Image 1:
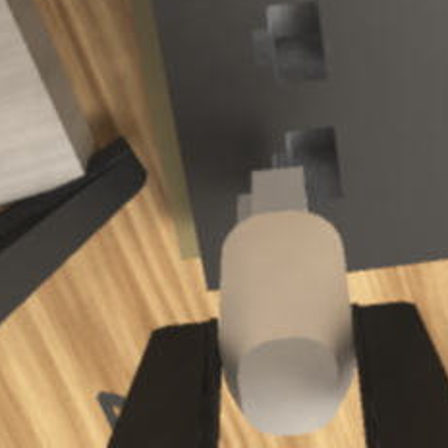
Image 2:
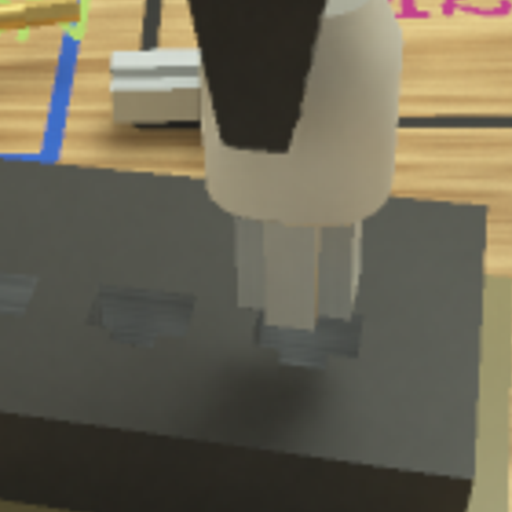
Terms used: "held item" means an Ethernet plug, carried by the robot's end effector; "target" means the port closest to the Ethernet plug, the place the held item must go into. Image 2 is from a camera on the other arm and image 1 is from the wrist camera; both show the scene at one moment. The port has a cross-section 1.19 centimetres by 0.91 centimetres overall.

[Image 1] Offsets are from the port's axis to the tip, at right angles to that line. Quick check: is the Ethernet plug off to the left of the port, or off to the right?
It's off to the left.
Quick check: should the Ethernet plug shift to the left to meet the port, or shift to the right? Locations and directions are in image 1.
It should shift to the right.
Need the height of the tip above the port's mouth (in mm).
10.1 mm
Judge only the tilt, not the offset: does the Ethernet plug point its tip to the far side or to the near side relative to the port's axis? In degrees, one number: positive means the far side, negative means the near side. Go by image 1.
2
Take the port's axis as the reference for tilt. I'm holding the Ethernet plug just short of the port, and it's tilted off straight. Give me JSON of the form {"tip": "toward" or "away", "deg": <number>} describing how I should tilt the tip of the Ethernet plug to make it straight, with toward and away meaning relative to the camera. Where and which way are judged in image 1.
{"tip": "toward", "deg": 2}
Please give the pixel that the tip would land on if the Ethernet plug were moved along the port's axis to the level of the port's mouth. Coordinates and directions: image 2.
(295, 358)
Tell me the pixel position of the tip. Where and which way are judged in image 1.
(281, 206)
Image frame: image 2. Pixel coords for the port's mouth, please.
(307, 330)
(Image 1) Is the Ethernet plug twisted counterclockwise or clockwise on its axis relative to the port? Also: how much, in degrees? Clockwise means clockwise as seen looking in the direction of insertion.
clockwise, 2 deg
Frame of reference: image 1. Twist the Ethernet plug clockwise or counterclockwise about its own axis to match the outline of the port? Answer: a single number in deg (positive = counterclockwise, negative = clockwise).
2
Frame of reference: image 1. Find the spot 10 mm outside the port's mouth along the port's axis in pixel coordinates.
(317, 206)
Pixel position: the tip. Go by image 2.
(299, 293)
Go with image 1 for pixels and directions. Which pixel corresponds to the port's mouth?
(314, 166)
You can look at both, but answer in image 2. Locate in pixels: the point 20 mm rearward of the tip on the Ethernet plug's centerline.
(299, 137)
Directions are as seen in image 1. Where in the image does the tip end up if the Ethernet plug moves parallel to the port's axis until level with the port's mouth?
(280, 165)
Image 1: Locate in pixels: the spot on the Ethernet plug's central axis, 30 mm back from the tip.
(287, 351)
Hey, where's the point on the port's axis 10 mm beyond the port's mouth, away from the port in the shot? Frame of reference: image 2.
(312, 265)
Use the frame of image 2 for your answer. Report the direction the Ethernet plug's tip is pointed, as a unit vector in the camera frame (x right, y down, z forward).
[0.10, 0.71, 0.69]
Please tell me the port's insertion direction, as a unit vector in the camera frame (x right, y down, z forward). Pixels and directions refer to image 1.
[-0.07, -0.40, 0.92]
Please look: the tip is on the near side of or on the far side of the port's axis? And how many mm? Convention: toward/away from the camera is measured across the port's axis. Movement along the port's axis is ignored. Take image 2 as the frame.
near side, 4.6 mm
